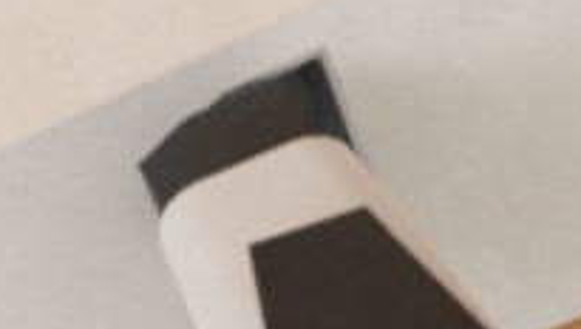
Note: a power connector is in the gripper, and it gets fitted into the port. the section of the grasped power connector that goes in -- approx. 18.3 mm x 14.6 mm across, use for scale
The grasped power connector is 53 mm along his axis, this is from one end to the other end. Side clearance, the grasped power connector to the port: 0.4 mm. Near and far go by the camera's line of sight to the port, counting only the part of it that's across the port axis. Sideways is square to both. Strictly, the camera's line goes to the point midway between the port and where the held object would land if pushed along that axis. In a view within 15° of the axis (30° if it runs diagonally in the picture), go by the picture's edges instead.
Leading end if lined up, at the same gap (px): [280, 176]
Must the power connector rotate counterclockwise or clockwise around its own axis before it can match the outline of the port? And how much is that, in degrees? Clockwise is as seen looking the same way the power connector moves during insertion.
Counterclockwise, 2°
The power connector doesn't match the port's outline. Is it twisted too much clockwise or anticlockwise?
clockwise
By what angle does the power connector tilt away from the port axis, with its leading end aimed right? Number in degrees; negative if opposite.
0
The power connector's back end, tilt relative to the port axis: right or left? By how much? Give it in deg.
0°
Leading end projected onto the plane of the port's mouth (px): [222, 172]
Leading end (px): [229, 182]
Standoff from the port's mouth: 2 mm
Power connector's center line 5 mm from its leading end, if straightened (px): [249, 213]
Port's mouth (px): [273, 165]
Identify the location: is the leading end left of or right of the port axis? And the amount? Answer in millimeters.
Left, 4 mm
